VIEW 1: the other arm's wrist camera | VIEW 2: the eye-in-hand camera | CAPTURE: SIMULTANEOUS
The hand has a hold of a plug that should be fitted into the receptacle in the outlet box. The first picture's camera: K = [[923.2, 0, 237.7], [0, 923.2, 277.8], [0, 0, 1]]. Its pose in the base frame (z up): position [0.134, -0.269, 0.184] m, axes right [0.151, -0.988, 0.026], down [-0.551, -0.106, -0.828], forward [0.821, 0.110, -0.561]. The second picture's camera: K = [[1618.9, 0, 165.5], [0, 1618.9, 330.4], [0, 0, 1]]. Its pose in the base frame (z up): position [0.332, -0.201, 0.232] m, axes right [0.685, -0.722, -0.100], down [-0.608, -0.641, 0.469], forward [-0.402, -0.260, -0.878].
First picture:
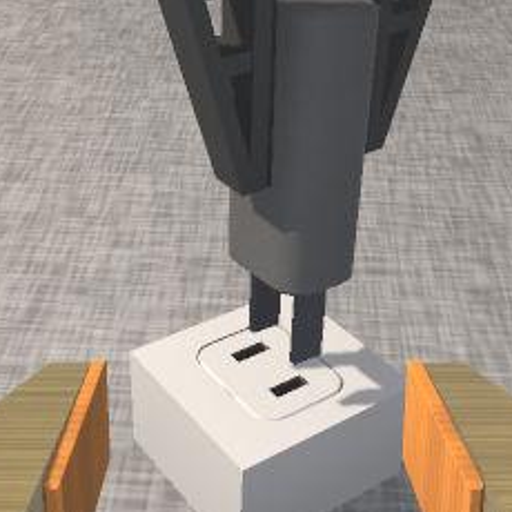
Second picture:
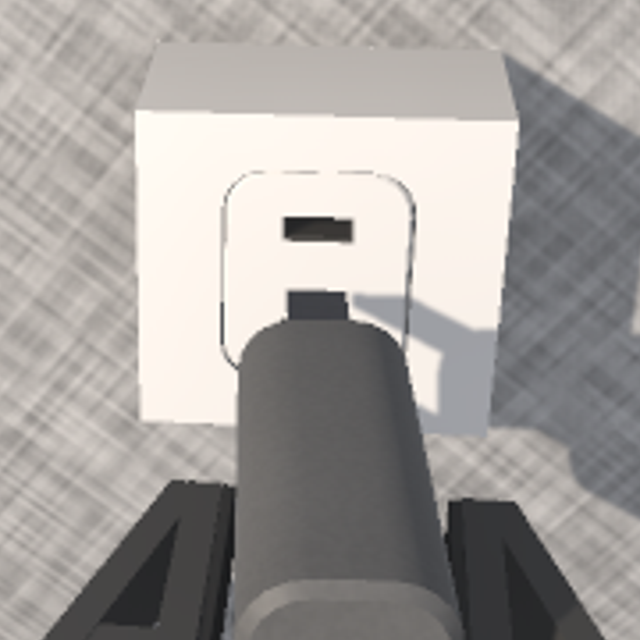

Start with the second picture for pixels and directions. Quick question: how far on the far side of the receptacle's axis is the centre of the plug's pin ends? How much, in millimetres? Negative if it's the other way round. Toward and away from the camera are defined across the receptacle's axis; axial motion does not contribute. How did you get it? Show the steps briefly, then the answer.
The second picture: leading end at (313, 349), receptacle at (316, 280)
The first picture: leading end at (284, 343), receptacle at (269, 368)
Let g be the gap along the axis, d the offset away from the second picture's camera, and s the offset to the right in the second picture
s ≈ 0.1 mm
In the second picture it looks 7.5 mm out along the axis: 0.44 g + 0.9 d = 7.5
In the first picture it looks 4.9 mm out along the axis: 0.77 g - 0.5 d + 0.4 s = 4.9
Solving: g = 8.9 mm, d = 4.0 mm
Answer: 4.0

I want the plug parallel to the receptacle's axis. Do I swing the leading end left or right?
Right

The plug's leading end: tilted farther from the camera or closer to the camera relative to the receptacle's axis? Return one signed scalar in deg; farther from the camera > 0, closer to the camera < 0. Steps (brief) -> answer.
If it were straight, the plug would be seen about 29° from end-on
It's seen about 25° from end-on
Its tail end leans 29 - 25 = 4° closer to the camera, so its leading end points farther from the camera
Answer: 4
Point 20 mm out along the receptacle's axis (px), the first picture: (273, 284)
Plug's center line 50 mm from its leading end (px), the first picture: (300, 85)
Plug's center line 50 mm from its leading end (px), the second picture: (336, 606)
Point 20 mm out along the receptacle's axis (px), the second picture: (312, 367)
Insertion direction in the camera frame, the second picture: [0.10, -0.47, 0.88]
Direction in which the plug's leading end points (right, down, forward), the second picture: [0.05, -0.41, 0.91]
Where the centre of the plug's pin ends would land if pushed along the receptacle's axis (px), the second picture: (315, 312)
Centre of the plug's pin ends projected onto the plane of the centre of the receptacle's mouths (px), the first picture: (281, 379)
